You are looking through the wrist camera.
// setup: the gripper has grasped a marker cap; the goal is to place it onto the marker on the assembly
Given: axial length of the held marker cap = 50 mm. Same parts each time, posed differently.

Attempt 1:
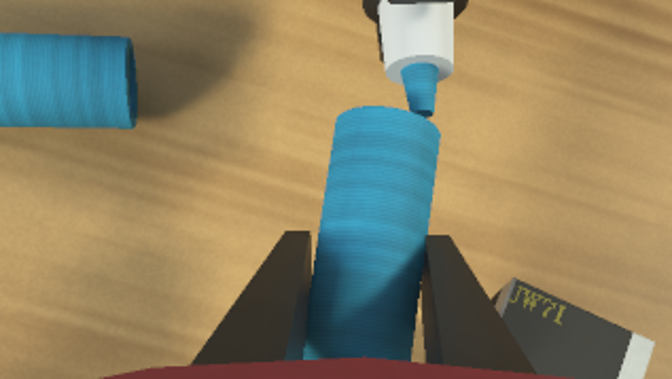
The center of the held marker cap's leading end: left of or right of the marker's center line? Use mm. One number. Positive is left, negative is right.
5.5
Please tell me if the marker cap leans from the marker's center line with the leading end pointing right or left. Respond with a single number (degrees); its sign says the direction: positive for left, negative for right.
-10.6
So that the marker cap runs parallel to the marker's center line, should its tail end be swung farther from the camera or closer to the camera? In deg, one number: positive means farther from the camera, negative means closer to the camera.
1.7
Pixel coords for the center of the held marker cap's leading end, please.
(388, 128)

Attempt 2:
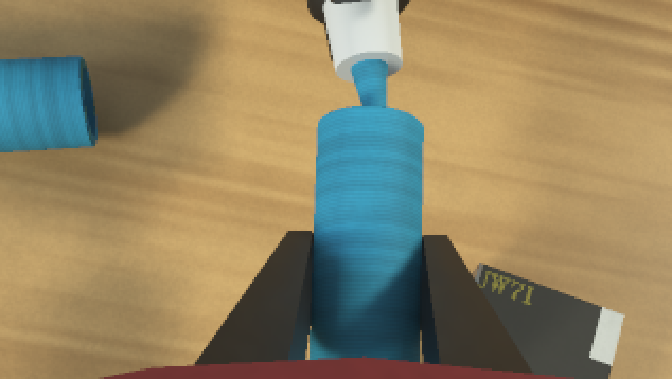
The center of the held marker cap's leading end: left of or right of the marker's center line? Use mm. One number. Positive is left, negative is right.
1.0
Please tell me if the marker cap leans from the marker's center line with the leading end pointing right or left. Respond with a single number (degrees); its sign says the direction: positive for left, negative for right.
-9.0
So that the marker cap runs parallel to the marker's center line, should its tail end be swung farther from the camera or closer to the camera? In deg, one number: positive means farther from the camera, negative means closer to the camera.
1.0
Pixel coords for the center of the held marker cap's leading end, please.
(370, 126)
